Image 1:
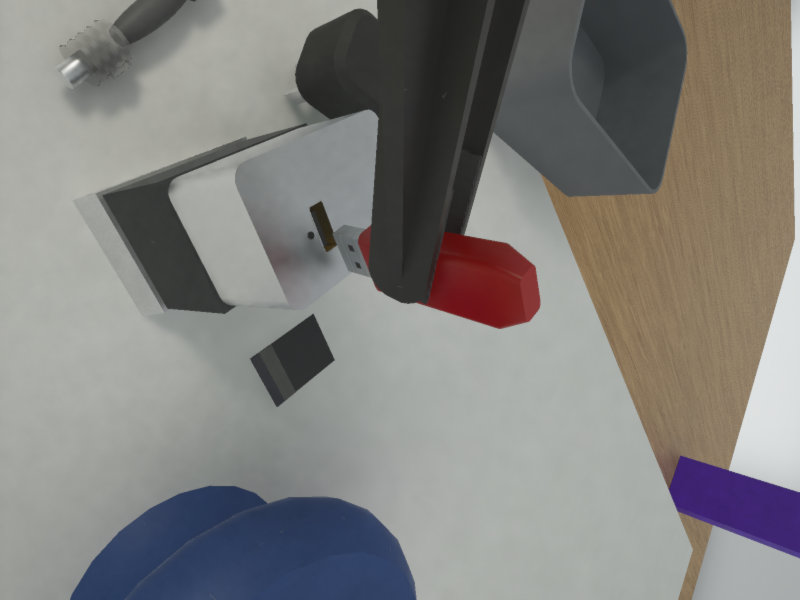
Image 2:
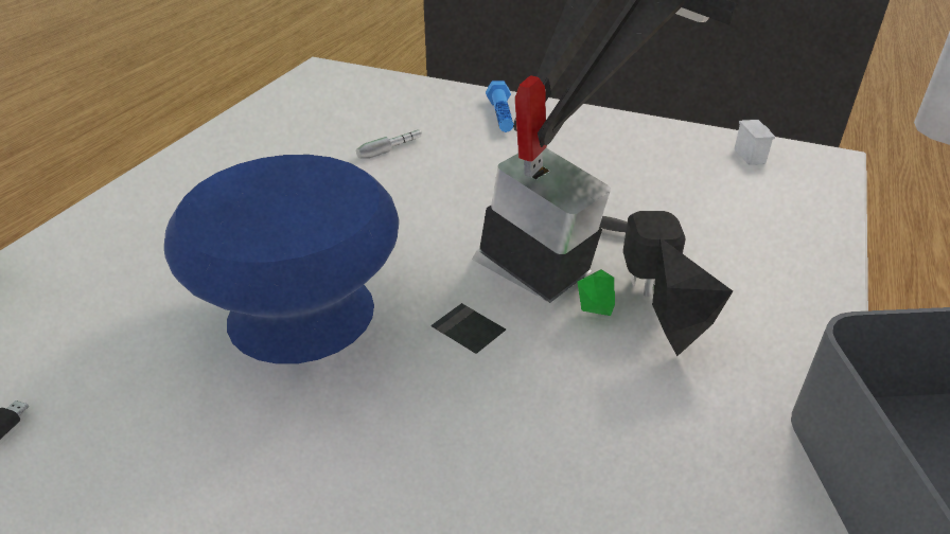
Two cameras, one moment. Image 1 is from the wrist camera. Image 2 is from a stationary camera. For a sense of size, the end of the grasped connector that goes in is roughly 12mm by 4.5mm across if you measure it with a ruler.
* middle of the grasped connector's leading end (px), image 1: (345, 248)
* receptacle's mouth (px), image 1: (323, 226)
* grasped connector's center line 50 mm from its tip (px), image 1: (514, 290)
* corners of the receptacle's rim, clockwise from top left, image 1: (308, 207), (321, 200), (338, 244), (326, 253)
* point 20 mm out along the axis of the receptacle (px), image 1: (383, 222)
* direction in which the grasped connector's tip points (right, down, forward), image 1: [-0.73, -0.23, 0.65]
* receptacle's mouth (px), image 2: (539, 172)
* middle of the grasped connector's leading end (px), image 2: (533, 170)
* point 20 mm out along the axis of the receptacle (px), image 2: (545, 142)
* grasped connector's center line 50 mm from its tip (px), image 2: (529, 88)
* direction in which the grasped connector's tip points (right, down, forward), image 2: [0.10, 0.73, 0.68]
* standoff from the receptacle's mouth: 0.5 cm
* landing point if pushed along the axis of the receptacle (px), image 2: (532, 177)
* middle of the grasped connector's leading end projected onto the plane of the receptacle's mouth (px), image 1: (333, 248)
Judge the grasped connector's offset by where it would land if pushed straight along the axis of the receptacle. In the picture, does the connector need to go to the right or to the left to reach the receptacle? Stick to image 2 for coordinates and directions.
It needs to go to the right.
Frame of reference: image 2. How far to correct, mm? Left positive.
-3 mm
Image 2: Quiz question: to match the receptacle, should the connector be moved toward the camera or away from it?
Away from it
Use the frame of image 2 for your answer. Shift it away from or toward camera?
Away
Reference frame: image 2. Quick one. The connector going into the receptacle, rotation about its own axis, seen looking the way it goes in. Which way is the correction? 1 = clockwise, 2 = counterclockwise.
1
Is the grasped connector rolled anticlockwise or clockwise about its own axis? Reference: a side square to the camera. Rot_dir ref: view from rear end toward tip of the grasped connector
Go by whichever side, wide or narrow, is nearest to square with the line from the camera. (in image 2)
clockwise
